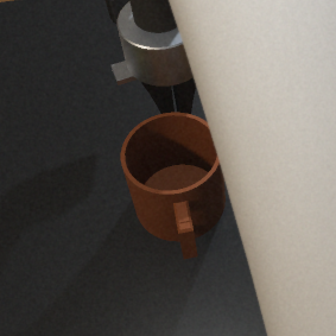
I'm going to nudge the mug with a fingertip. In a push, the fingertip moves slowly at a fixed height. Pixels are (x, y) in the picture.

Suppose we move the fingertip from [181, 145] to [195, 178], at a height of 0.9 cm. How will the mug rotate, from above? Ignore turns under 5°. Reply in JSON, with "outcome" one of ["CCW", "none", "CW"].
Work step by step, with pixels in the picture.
In the picture, it goes mostly down.
The center of mass is at [177, 187]. Projected to the push's height, it's at [180, 201].
The push's line passes right of the center of mass.
Pushing down, right of the center of mass, turns it clockwise.
Answer: {"outcome": "CW"}
